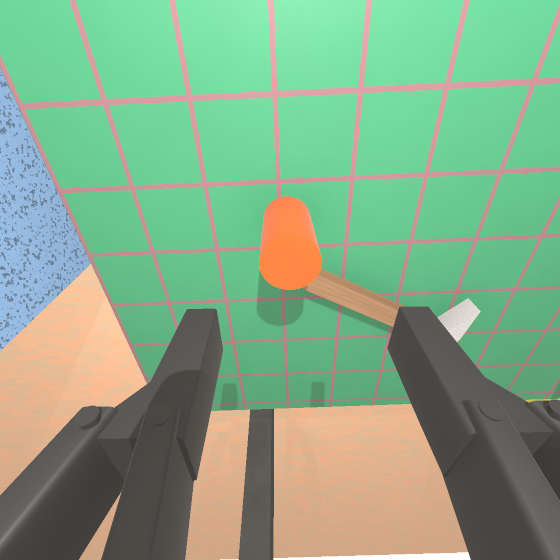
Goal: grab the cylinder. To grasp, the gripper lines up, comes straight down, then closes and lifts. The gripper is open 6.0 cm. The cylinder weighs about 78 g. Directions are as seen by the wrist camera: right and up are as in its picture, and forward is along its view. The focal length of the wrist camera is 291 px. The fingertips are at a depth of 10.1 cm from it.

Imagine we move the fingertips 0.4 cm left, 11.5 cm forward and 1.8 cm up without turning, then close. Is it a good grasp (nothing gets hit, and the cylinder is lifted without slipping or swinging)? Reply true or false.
false

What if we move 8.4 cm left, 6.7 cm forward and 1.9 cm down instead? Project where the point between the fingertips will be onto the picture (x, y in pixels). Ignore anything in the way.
[150, 342]

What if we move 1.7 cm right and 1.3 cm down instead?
[355, 368]
